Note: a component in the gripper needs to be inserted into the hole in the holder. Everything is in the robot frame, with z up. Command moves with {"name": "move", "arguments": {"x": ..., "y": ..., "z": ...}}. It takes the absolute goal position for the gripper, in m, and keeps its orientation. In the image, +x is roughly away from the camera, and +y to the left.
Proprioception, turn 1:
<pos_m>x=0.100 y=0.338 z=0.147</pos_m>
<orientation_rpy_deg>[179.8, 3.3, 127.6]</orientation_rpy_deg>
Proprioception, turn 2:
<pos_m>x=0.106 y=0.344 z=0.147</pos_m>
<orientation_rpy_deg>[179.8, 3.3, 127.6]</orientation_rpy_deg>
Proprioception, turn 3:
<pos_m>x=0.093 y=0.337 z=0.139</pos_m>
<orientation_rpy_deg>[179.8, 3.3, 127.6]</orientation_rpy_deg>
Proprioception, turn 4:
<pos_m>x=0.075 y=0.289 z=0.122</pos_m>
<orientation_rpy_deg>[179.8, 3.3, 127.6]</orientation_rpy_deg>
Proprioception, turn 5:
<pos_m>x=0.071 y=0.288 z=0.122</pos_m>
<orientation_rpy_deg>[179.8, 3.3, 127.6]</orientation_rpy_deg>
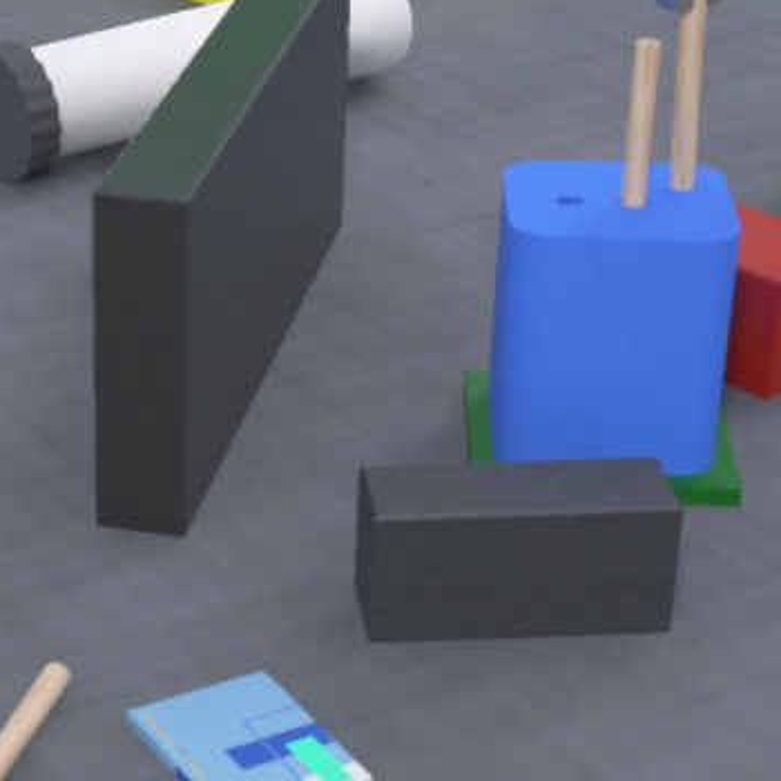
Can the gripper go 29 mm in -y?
{"name": "move", "arguments": {"x": 0.071, "y": 0.259, "z": 0.122}}
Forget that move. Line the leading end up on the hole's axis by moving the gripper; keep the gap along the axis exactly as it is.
{"name": "move", "arguments": {"x": 0.064, "y": 0.308, "z": 0.122}}
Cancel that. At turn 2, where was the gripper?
x=0.106 y=0.344 z=0.147
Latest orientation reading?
[179.8, 3.3, 127.6]
